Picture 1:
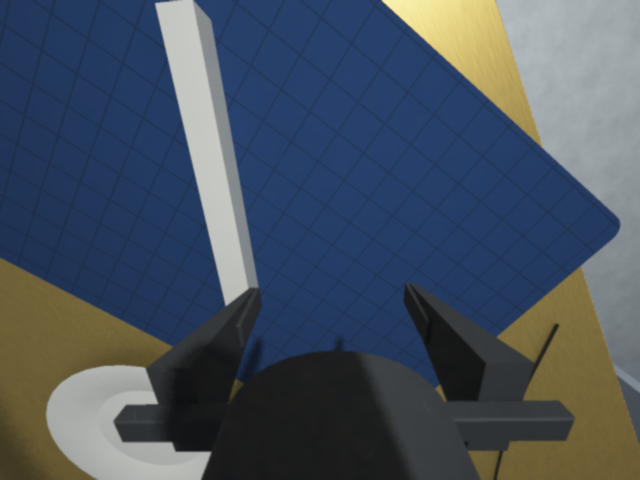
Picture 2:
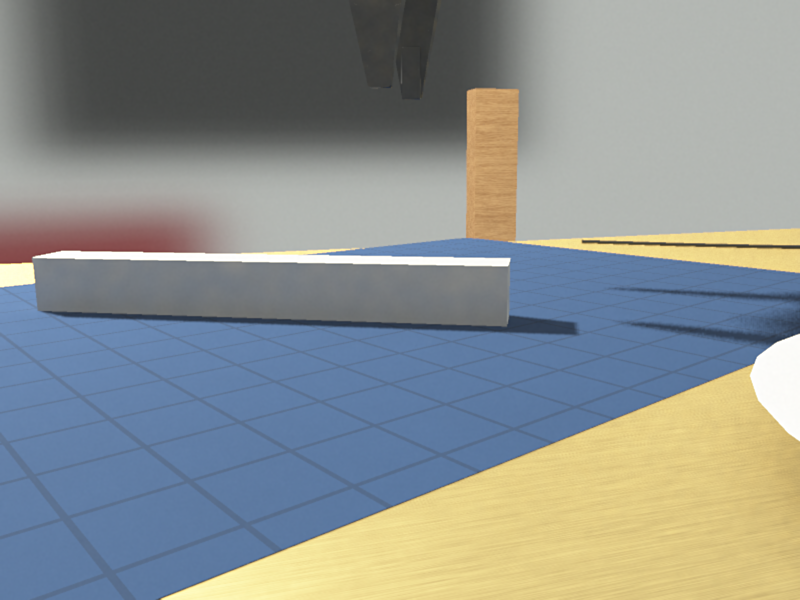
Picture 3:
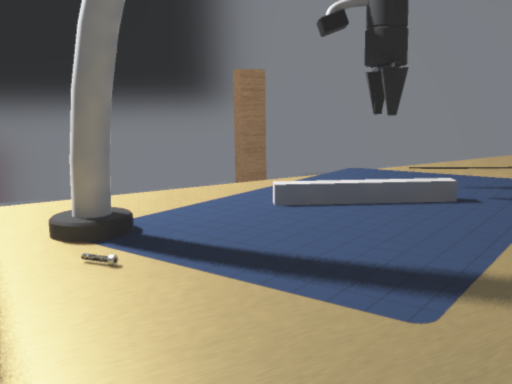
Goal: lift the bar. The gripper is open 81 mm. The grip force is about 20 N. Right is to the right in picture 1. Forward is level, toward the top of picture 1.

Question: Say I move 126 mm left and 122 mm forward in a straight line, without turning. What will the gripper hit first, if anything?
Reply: Nothing
